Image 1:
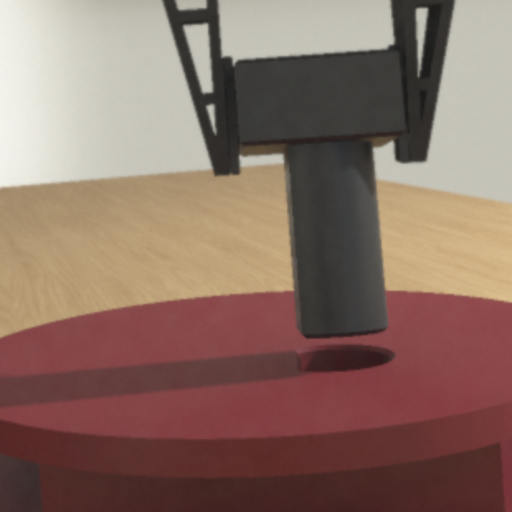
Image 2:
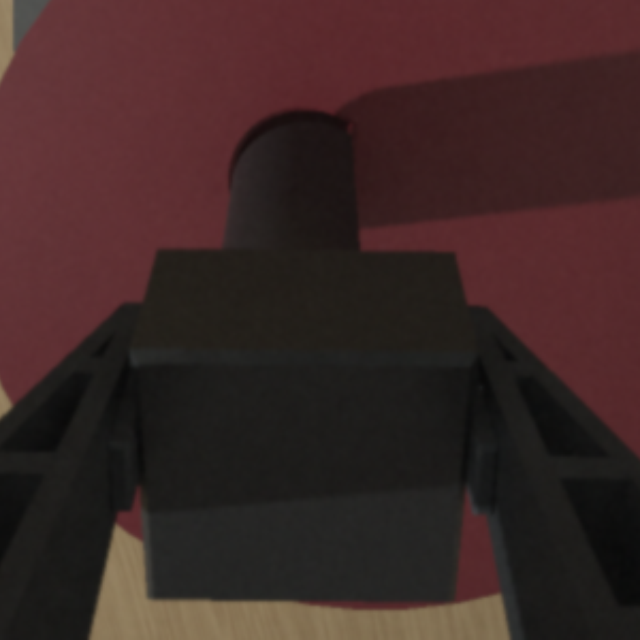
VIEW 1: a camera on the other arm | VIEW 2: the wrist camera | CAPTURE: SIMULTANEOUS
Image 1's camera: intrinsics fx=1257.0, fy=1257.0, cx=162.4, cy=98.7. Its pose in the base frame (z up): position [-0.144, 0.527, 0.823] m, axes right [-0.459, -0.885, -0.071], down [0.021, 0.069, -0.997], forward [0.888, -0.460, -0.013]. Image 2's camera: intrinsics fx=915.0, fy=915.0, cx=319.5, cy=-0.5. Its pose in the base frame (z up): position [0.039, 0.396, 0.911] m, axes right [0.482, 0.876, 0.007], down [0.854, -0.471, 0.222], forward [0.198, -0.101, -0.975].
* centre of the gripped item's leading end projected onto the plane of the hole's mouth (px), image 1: (333, 358)
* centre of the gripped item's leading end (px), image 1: (331, 333)
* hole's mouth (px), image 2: (306, 180)
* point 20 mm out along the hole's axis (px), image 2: (305, 231)
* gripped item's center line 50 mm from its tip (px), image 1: (314, 118)
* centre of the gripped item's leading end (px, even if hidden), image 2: (307, 185)
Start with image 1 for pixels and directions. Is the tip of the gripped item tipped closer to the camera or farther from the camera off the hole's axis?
closer
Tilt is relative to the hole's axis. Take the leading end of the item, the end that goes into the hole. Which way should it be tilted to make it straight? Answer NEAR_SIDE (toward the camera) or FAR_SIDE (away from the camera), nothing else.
FAR_SIDE
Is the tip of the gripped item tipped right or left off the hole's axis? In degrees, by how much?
right, 1°
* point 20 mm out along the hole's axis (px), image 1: (327, 271)
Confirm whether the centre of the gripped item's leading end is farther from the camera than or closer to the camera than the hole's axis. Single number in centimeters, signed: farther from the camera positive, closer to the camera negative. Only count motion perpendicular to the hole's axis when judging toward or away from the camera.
-0.15
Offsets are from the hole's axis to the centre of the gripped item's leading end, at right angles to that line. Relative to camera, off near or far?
Near
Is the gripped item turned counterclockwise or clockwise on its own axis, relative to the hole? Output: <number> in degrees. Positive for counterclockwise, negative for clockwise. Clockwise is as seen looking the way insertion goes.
3
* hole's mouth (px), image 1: (333, 357)
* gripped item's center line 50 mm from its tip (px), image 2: (304, 402)
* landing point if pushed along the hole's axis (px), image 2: (307, 172)
